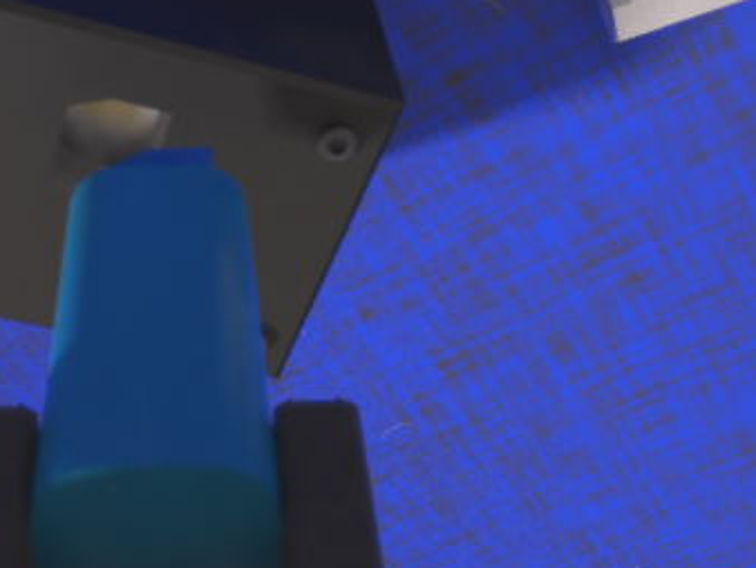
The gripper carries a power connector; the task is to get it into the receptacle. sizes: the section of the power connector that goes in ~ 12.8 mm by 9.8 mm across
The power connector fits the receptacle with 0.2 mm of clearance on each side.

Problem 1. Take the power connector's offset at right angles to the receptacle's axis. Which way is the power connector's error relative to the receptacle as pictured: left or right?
Right
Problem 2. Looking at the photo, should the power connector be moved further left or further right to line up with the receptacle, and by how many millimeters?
Further left, 5.4 mm
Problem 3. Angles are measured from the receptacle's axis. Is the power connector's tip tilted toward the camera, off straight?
No.
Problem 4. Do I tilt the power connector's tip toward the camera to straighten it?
Yes.
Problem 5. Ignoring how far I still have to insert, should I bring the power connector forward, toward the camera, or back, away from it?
I should bring it back.
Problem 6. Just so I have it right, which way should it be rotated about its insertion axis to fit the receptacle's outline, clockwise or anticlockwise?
Clockwise
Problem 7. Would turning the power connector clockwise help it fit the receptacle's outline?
Yes.
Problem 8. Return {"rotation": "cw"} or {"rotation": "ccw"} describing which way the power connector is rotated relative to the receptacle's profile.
{"rotation": "ccw"}
